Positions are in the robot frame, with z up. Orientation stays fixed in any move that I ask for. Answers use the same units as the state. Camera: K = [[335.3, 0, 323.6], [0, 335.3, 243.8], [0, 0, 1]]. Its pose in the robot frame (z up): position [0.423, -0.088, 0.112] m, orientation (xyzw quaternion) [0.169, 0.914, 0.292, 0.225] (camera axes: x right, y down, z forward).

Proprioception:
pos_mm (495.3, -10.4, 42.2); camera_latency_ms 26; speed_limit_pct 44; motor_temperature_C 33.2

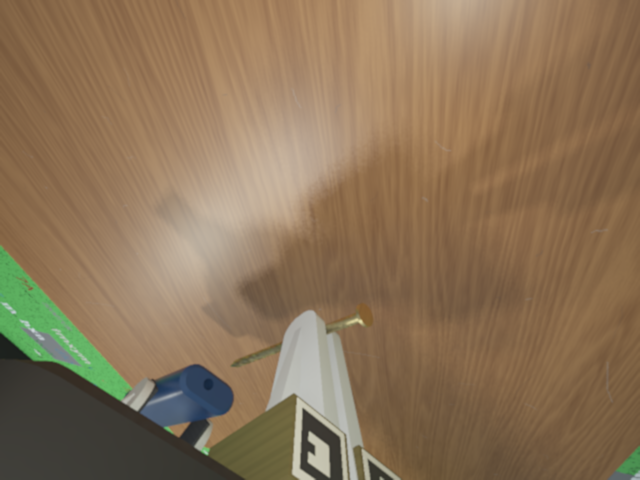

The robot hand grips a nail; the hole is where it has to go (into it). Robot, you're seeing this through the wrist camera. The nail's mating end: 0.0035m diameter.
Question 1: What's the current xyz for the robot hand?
(495.3, -10.4, 42.2)
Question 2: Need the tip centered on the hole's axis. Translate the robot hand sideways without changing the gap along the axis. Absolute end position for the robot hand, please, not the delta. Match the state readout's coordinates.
(494.1, -6.5, 44.5)
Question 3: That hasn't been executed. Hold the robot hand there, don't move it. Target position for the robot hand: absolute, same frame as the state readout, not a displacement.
(495.3, -10.4, 42.2)
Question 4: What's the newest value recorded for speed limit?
44%
